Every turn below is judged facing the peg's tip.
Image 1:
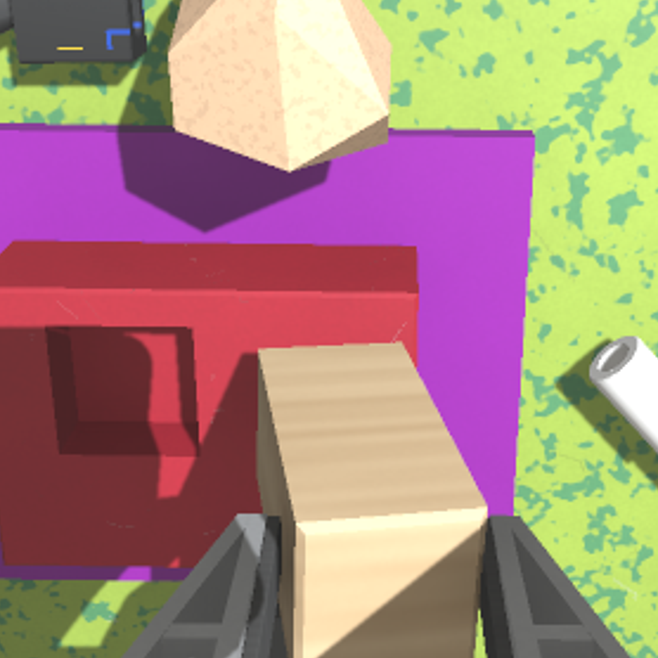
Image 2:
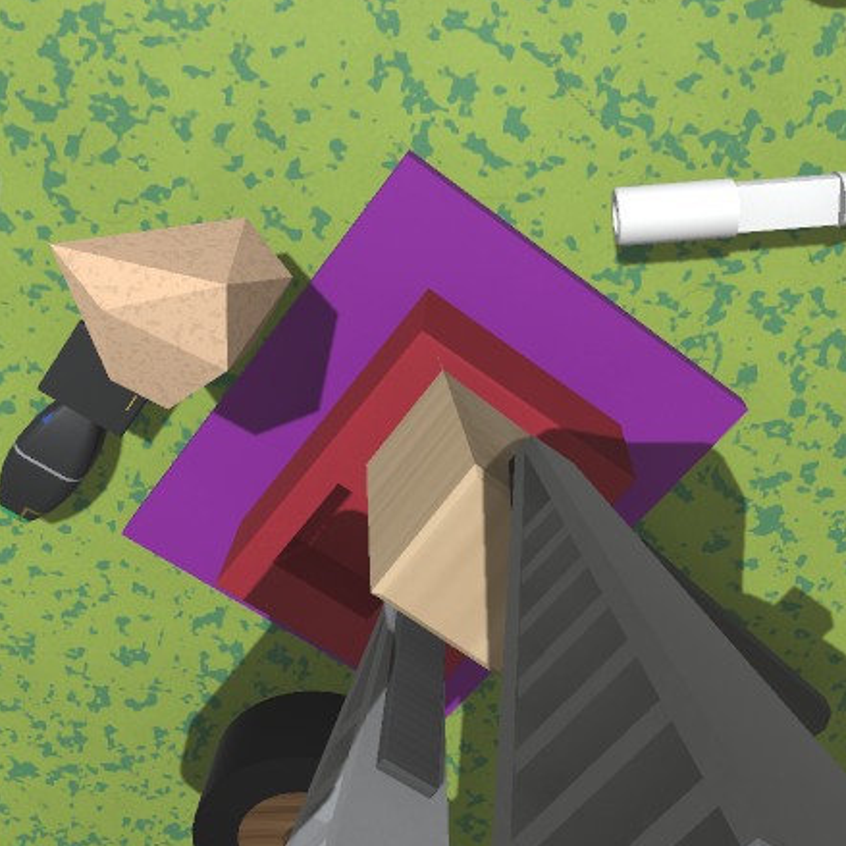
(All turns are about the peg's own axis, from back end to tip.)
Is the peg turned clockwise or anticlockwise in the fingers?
anticlockwise
